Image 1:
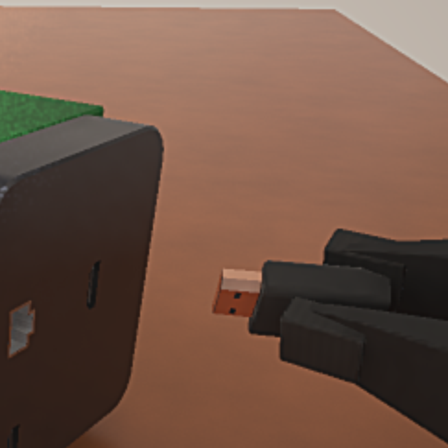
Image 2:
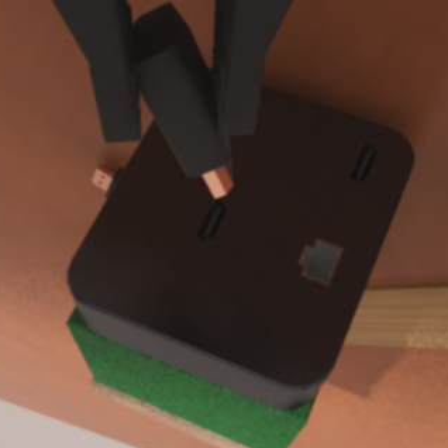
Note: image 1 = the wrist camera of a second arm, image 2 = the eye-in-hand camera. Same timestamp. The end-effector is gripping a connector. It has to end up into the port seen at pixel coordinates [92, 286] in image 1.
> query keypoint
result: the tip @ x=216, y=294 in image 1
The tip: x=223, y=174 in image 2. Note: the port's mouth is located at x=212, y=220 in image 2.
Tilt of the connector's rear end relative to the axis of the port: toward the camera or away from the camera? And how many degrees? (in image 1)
away, 24°
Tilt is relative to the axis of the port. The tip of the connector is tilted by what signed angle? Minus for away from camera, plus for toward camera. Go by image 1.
+24°
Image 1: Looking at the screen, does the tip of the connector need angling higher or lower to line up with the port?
Higher
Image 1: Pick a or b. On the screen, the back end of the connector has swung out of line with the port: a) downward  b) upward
b
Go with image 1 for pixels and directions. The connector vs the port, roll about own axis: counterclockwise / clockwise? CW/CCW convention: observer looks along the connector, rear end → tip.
counterclockwise
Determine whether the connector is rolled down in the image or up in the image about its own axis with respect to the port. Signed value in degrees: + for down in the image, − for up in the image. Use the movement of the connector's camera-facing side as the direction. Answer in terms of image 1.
28
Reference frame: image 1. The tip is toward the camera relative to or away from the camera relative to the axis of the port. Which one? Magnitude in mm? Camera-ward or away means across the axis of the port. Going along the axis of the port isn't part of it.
toward, 10.5 mm
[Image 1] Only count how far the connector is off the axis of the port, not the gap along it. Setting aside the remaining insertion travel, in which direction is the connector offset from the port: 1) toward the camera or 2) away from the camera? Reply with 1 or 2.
1
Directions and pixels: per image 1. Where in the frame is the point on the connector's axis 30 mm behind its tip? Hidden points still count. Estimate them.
x=352, y=307
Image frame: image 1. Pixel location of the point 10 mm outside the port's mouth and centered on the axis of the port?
x=124, y=296
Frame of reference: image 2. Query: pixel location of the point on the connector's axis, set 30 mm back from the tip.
x=165, y=58
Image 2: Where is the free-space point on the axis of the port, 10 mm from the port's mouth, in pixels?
x=213, y=200
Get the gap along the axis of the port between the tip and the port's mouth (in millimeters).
37.3 mm
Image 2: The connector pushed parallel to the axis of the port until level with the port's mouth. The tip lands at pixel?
x=216, y=258
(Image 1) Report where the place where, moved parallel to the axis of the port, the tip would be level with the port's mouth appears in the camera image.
x=84, y=255
